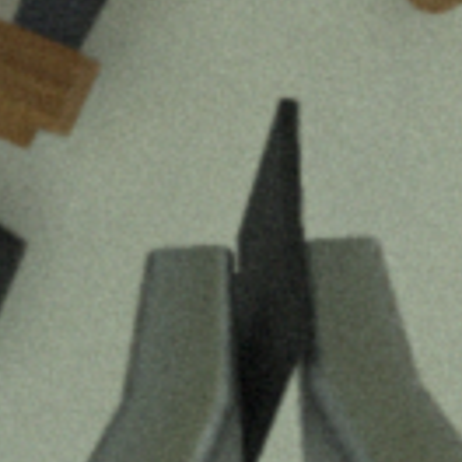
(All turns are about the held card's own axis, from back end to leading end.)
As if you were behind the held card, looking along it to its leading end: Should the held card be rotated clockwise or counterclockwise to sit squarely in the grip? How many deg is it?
counterclockwise, 13.3°
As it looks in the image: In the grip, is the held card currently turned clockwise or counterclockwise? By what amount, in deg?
clockwise, 13.3°
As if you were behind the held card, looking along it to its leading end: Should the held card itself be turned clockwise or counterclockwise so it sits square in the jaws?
counterclockwise
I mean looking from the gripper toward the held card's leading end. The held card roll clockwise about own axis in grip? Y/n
yes
